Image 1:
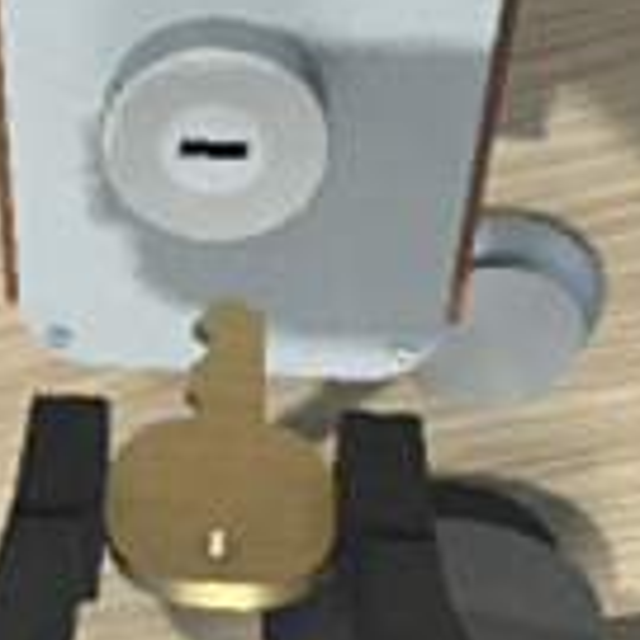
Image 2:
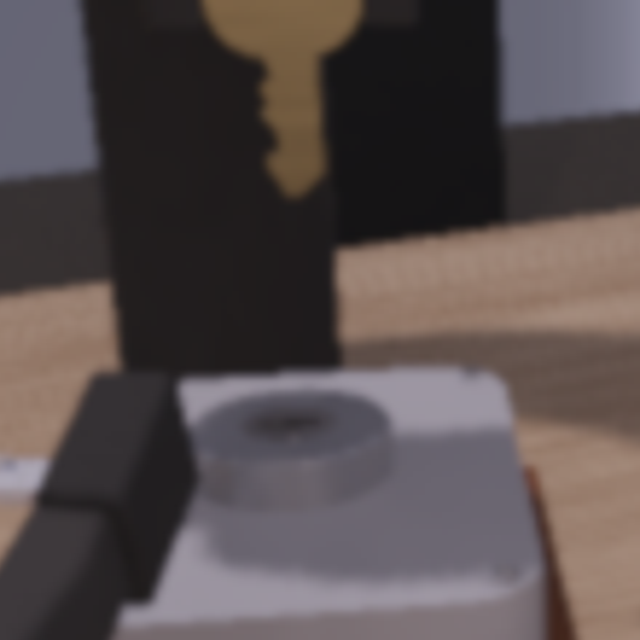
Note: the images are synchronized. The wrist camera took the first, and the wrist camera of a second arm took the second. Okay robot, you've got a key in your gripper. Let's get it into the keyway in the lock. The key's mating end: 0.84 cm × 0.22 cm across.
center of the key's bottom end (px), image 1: x=228, y=305
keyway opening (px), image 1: x=213, y=149
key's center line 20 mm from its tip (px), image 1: x=223, y=426
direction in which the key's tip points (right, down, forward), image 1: [0.10, -0.65, 0.75]
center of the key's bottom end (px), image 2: x=295, y=191
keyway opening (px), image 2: x=289, y=423
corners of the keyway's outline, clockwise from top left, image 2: x=259, y=421, x=319, y=418, x=319, y=425, x=258, y=428
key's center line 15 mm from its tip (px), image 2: x=289, y=91
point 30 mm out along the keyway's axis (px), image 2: x=275, y=235
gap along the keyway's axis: 36.0 mm
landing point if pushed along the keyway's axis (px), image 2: x=310, y=416
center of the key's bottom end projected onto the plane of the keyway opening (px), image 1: x=237, y=135

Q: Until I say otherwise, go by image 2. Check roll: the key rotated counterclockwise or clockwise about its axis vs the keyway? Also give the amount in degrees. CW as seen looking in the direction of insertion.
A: 0°

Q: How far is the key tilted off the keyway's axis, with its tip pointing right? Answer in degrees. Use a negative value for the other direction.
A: 0

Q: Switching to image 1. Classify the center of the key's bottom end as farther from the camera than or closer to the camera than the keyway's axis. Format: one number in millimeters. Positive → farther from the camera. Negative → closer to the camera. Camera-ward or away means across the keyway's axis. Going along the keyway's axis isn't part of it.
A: -2.4

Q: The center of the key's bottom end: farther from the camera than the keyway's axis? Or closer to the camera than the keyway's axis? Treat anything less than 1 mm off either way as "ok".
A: closer
